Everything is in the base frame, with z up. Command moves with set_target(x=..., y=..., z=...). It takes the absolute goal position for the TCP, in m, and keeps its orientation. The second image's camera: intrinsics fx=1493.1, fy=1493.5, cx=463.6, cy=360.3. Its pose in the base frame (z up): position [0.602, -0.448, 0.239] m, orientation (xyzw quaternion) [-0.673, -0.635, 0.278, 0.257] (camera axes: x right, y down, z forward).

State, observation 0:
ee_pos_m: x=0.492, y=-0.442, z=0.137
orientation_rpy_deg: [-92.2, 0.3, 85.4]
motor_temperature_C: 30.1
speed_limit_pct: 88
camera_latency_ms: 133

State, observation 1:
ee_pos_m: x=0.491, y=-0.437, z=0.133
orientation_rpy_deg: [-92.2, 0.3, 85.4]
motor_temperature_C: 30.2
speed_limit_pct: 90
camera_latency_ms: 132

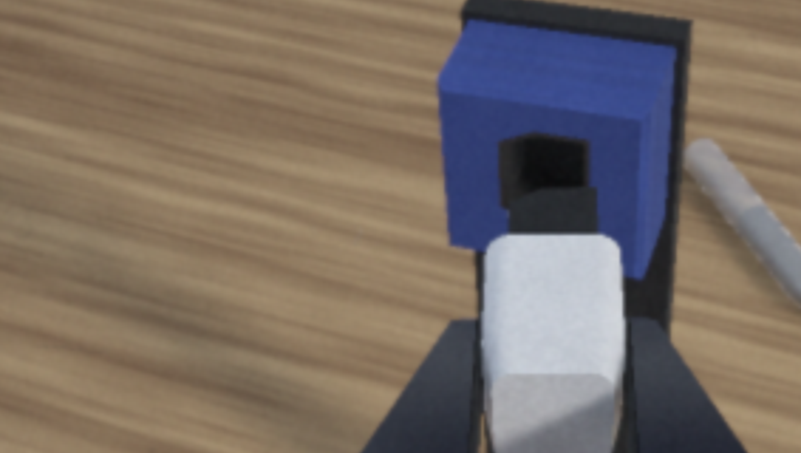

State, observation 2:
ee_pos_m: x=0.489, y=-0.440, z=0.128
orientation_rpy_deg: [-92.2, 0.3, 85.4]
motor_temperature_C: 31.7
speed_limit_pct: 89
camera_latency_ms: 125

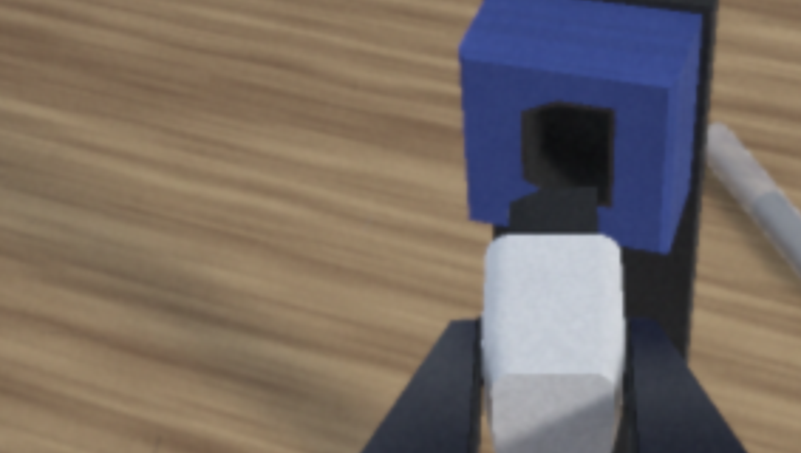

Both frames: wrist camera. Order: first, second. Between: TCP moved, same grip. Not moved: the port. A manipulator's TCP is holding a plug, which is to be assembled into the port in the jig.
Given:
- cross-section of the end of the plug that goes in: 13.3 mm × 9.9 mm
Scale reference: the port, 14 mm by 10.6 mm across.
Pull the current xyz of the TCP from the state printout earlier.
x=0.489, y=-0.440, z=0.128
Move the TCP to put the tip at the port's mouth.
set_target(x=0.472, y=-0.437, z=0.126)
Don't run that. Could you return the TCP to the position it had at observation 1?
set_target(x=0.491, y=-0.437, z=0.133)
